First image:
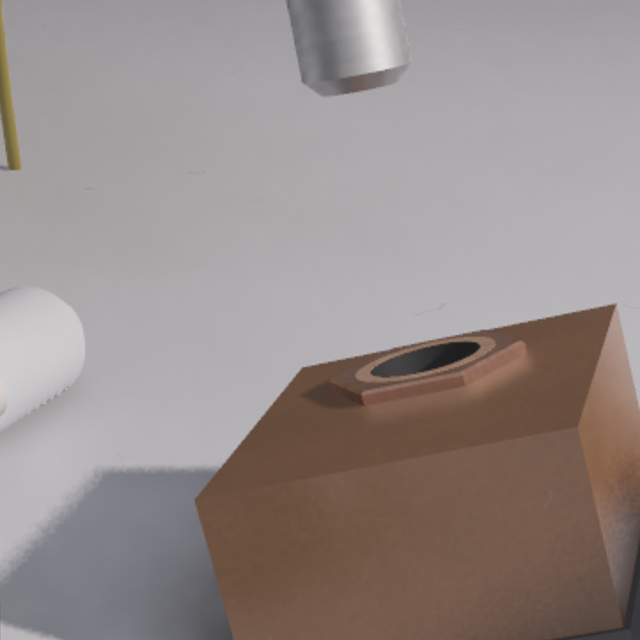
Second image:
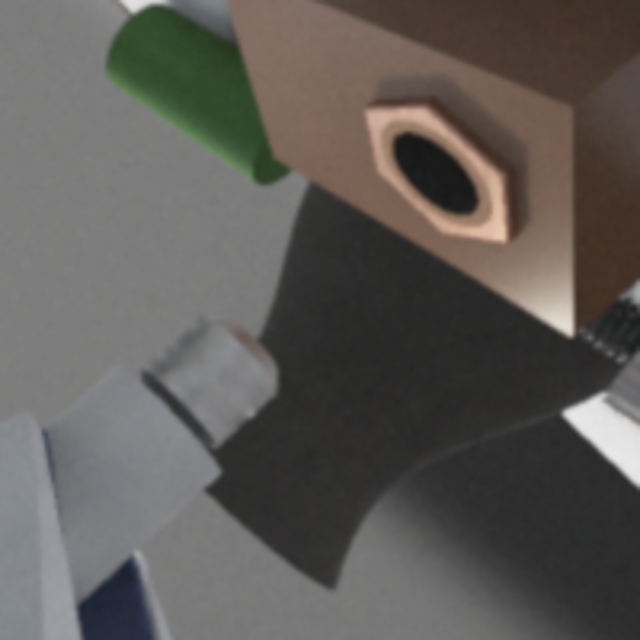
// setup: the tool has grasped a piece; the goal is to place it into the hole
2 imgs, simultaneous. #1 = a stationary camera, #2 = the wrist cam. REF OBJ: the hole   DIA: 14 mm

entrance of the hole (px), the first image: [425, 359]

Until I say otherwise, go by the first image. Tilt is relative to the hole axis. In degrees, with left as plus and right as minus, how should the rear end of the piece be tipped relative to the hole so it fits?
+3°
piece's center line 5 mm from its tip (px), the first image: [352, 46]
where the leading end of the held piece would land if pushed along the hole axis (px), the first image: [425, 355]
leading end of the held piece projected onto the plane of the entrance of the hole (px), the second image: [449, 180]
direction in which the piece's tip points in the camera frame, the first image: [0.19, 0.95, 0.26]
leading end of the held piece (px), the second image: [248, 344]
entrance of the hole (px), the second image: [434, 174]
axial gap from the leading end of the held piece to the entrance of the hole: 33.3 mm
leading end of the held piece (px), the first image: [359, 89]
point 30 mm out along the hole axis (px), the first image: [366, 118]
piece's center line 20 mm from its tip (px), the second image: [132, 450]

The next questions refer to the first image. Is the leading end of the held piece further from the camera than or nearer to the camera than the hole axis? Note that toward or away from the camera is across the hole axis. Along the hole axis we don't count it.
further

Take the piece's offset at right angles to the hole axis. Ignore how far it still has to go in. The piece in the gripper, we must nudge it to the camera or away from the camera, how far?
To the camera, 2.5 mm.

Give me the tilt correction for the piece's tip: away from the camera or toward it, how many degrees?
Away from the camera, 2°
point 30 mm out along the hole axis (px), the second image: [255, 318]
